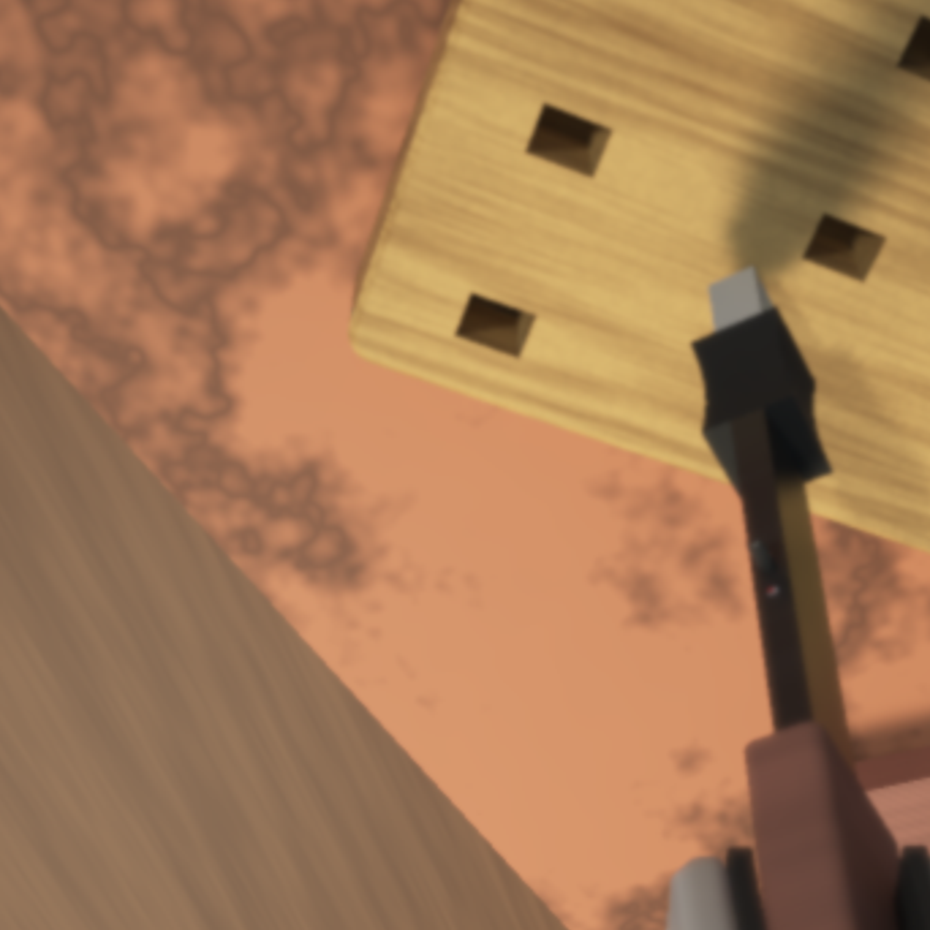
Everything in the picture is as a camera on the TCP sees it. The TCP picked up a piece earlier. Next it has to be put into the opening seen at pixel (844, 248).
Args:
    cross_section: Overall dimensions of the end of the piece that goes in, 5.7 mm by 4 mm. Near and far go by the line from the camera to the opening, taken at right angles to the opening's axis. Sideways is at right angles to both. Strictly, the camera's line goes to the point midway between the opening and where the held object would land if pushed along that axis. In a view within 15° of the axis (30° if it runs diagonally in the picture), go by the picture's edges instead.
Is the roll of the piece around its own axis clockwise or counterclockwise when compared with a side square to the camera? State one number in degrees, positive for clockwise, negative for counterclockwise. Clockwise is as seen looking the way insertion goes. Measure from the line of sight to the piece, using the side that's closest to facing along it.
-15
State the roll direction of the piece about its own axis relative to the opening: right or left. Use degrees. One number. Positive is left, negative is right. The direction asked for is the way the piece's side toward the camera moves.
-41
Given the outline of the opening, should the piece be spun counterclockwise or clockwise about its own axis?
Counterclockwise
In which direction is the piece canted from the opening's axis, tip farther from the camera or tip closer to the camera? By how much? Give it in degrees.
11 deg closer
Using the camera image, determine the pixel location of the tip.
x=743, y=299
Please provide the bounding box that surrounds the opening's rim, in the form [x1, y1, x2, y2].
[801, 212, 887, 282]
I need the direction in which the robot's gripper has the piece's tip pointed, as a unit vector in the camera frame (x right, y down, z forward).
[-0.05, -0.76, 0.65]
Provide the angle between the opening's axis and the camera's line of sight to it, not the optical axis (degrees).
24
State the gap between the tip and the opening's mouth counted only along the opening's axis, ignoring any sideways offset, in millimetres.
3.5
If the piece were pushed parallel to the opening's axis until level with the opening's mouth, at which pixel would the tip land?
x=738, y=282
